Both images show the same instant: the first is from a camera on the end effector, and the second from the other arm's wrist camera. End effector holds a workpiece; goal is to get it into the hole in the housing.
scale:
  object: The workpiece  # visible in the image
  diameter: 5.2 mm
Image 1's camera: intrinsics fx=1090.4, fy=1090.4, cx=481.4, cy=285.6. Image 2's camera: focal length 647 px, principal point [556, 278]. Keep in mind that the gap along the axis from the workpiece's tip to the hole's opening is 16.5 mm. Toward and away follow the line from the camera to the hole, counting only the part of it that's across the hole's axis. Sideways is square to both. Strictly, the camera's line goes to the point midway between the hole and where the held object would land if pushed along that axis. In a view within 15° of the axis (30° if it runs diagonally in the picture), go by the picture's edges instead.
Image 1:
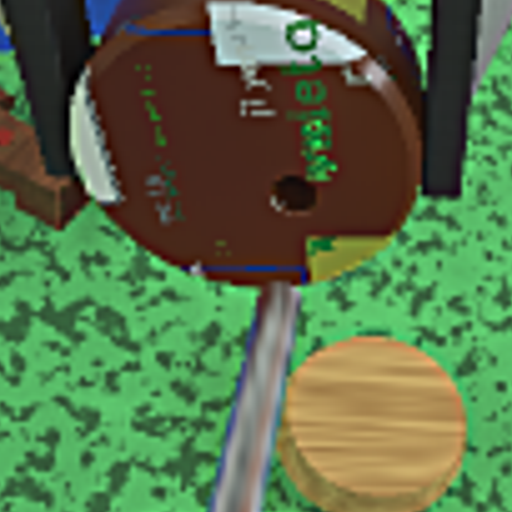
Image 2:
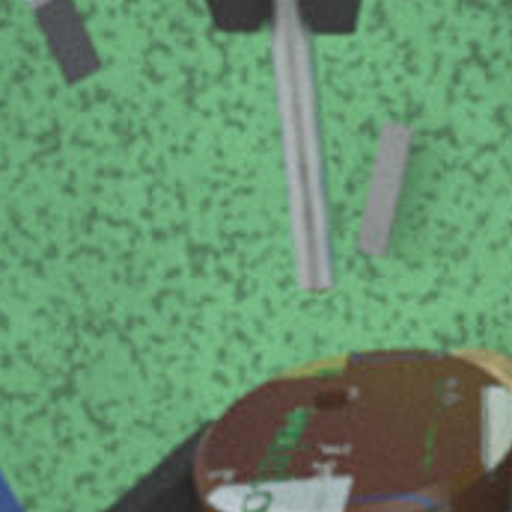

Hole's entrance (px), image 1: [294, 195]
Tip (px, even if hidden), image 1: [281, 293]
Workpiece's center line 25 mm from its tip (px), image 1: [244, 469]
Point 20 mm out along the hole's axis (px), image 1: [274, 304]
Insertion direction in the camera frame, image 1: [-0.02, -0.67, 0.74]
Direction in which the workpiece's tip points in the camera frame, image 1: [0.01, -0.68, 0.73]
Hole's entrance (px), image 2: [333, 398]
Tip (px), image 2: [319, 288]
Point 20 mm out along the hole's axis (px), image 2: [314, 268]
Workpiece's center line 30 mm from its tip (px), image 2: [295, 60]
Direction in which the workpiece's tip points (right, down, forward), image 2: [-0.02, 0.94, 0.33]
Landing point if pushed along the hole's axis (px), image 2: [334, 392]
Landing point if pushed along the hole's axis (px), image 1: [297, 205]
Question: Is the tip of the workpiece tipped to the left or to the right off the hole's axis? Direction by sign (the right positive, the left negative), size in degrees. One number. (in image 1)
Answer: 1
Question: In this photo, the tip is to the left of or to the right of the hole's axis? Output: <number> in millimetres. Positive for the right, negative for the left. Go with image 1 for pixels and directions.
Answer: 0.6
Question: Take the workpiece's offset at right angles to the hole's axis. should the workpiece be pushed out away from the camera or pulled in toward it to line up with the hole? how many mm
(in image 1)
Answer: pulled in toward the camera, 1.4 mm
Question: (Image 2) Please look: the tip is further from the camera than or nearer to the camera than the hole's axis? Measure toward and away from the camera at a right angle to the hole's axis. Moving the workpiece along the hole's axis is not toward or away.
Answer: Further
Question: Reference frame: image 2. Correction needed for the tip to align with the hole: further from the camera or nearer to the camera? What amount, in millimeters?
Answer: Nearer, 1.5 mm
